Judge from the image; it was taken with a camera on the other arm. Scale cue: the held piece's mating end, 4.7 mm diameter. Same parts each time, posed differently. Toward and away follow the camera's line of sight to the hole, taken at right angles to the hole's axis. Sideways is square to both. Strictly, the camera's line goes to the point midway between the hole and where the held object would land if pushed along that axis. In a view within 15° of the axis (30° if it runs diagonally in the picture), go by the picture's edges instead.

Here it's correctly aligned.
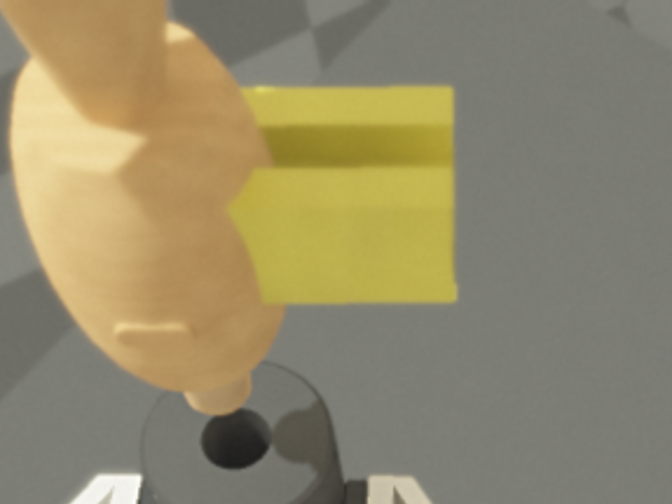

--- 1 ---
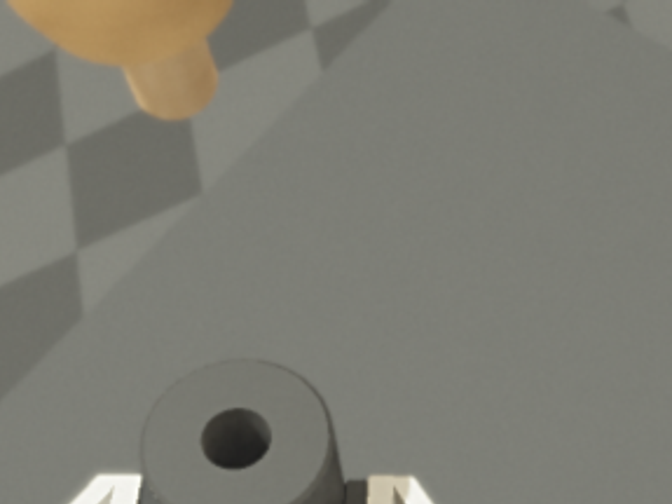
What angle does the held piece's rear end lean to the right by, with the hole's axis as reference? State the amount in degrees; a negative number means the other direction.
-4
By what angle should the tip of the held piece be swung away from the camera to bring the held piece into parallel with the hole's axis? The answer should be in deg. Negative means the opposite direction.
-4
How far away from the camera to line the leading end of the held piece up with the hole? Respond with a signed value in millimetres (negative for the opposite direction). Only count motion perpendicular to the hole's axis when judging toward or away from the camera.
-5
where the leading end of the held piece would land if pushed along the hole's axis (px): [259, 378]
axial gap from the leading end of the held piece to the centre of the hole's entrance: 30 mm

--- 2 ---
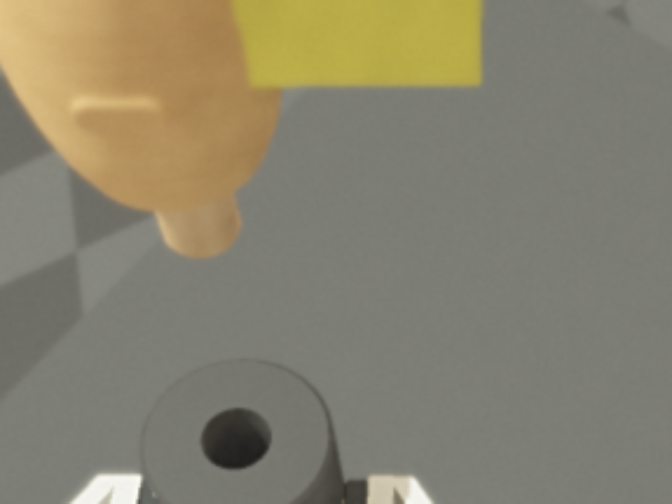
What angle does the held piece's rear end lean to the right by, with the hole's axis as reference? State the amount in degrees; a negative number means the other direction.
0
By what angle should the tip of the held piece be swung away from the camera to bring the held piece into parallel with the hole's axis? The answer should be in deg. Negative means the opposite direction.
0
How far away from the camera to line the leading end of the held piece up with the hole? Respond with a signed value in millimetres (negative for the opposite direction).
-2
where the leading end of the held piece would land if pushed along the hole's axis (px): [257, 412]
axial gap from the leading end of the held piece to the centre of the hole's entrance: 22 mm

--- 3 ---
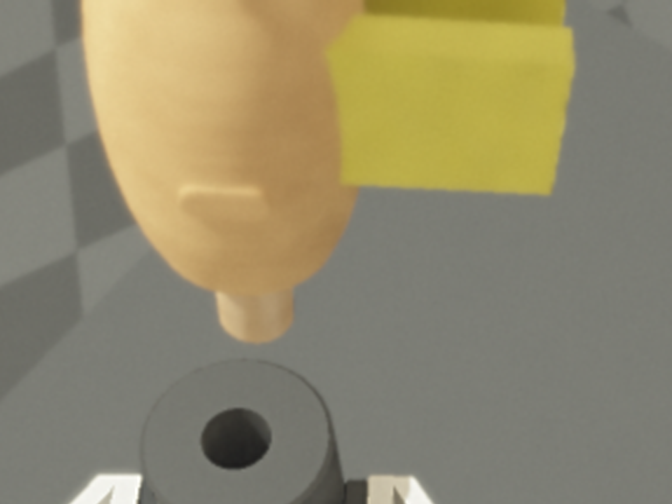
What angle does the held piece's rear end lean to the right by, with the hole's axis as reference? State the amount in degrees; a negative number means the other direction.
6
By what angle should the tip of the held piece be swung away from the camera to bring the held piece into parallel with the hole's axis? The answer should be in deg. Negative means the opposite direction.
4
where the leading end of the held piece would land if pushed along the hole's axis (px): [289, 438]
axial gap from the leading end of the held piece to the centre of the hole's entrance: 16 mm

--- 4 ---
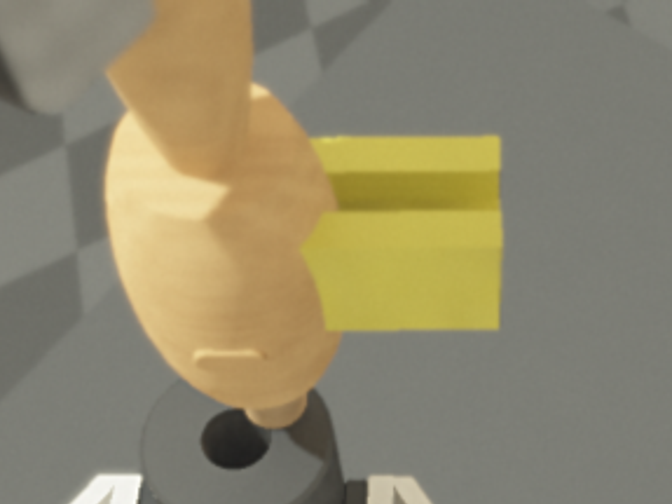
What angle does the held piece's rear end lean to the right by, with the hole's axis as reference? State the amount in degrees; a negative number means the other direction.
0
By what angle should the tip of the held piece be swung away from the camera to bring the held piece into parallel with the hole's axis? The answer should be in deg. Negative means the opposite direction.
0
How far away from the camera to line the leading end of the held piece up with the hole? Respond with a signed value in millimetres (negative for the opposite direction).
-2
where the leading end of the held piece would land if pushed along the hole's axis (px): [275, 404]
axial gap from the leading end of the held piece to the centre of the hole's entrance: 0 mm

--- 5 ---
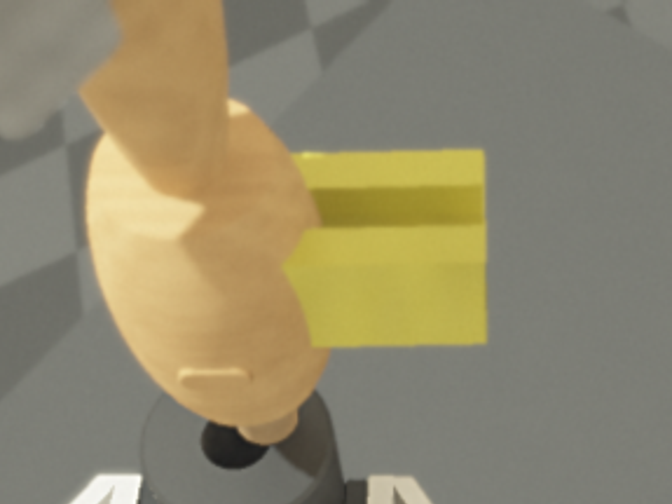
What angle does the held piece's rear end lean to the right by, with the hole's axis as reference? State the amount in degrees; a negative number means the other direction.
-1
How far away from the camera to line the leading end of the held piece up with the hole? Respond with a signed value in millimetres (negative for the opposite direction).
-1
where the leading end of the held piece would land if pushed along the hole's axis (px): [267, 419]
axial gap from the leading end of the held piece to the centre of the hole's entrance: 0 mm

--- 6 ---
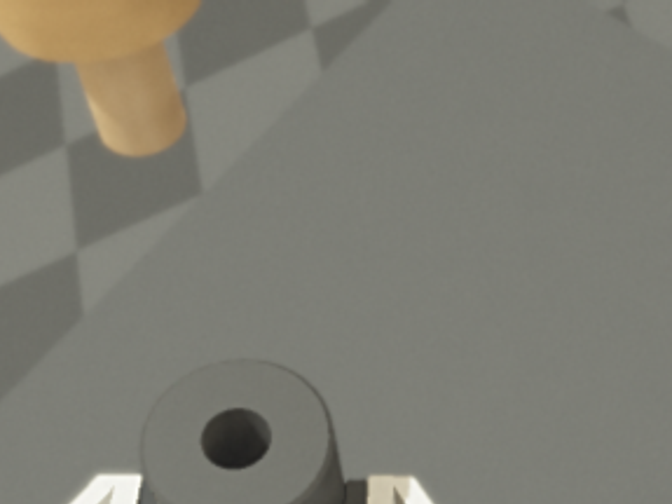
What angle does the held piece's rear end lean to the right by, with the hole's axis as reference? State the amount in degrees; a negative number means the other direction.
0
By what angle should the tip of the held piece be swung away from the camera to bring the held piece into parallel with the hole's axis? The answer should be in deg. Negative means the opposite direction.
11
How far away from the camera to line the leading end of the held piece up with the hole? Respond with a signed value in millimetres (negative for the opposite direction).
-3
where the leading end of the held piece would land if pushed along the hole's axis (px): [235, 407]
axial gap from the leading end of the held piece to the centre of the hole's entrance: 29 mm
